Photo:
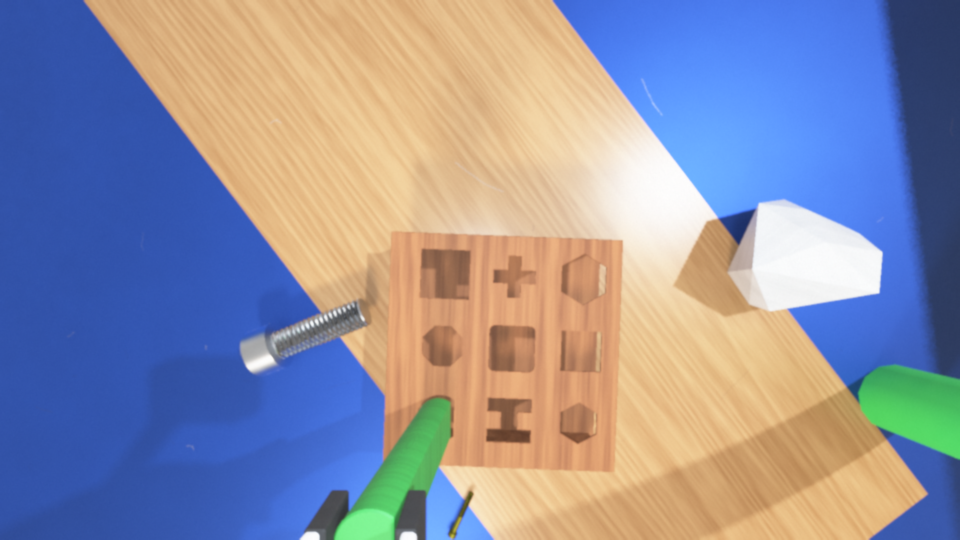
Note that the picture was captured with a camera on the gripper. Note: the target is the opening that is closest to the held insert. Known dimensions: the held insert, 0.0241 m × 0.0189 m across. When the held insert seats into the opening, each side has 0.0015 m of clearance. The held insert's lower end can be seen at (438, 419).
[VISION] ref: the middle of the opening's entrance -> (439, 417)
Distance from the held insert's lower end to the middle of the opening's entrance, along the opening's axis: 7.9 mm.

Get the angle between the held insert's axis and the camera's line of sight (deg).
22°
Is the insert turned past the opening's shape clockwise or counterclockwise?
counterclockwise
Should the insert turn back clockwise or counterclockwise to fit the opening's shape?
clockwise
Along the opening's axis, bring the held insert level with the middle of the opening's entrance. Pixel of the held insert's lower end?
(439, 414)
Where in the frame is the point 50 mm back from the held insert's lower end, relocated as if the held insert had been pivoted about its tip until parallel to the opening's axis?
(427, 460)
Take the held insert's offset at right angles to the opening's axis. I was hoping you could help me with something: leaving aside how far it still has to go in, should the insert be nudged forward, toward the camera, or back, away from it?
back
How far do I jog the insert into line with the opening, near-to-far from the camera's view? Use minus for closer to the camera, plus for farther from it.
+2.2 mm
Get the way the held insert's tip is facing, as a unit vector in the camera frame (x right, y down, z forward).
[0.08, 0.01, 1.00]
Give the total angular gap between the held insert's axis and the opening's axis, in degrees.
5°
